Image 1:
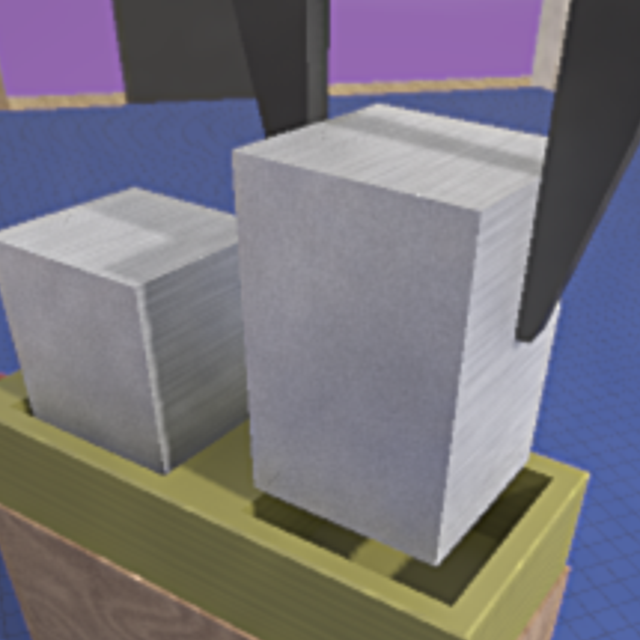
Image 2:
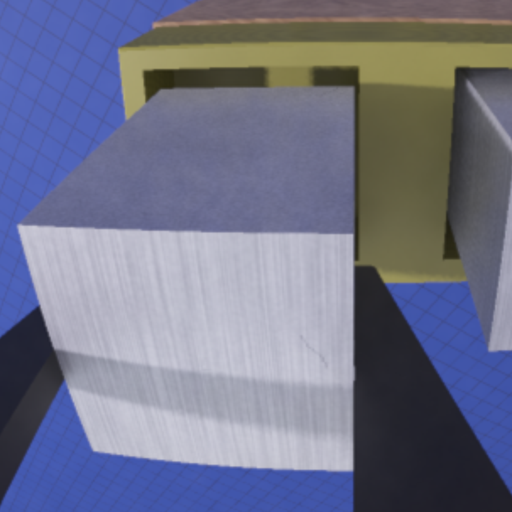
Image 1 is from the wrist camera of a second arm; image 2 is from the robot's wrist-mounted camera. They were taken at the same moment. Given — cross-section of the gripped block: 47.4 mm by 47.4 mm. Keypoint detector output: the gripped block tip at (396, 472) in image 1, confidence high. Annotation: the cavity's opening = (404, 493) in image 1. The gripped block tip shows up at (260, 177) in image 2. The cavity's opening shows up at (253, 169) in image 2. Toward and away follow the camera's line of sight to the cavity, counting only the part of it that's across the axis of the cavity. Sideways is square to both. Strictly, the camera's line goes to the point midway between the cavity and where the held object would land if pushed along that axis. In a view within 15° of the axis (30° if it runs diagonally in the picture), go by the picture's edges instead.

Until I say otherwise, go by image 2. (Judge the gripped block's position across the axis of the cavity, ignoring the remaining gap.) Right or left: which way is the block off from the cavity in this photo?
It's off to the right.

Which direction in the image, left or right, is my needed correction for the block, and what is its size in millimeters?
Left, 2.4 mm

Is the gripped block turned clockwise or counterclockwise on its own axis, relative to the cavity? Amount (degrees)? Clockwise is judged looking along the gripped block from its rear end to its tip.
0 degrees

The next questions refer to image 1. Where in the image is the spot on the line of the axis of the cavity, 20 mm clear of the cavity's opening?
(410, 422)

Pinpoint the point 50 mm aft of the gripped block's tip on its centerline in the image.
(412, 265)

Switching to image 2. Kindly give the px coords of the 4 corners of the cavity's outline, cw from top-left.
(142, 69), (359, 65), (359, 260), (167, 257)

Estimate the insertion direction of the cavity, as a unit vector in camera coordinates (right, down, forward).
[0.00, -0.37, 0.93]

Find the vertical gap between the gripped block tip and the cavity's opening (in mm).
5.1 mm

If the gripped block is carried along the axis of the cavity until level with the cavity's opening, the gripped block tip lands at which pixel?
(263, 170)

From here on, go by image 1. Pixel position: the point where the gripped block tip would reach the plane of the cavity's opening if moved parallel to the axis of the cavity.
(394, 490)
